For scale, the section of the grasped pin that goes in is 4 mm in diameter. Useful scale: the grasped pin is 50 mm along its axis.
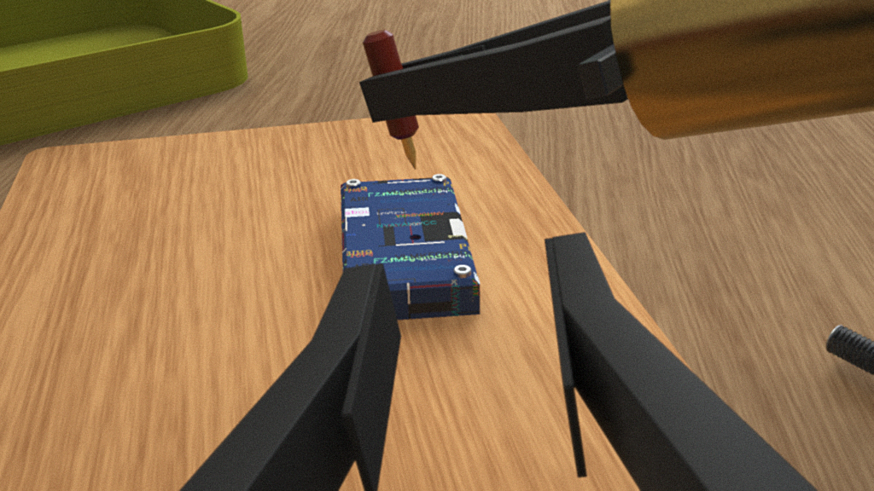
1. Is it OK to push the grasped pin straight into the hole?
Not yet. Tilt the grasped pin's rear end 14 degrees to the right and 7 degrees toward the viewer, pivoting on its tip. Shift the grasped pin 0.08 cm to the left and 0.15 cm away from the viewer. Then guide it straight in.
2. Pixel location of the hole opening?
(415, 237)
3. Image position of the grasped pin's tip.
(415, 169)
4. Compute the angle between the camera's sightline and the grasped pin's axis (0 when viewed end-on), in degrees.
73 degrees
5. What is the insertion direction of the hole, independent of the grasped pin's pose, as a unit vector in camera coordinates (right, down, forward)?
[0.02, 0.87, 0.48]
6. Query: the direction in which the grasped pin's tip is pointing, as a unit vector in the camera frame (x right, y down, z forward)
[0.26, 0.89, 0.37]
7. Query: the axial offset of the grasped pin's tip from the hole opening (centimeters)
2.87 cm
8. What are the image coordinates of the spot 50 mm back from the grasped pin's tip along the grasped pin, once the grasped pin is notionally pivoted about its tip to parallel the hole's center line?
(411, 32)
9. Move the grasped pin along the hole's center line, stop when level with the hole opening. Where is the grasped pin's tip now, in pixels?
(417, 239)
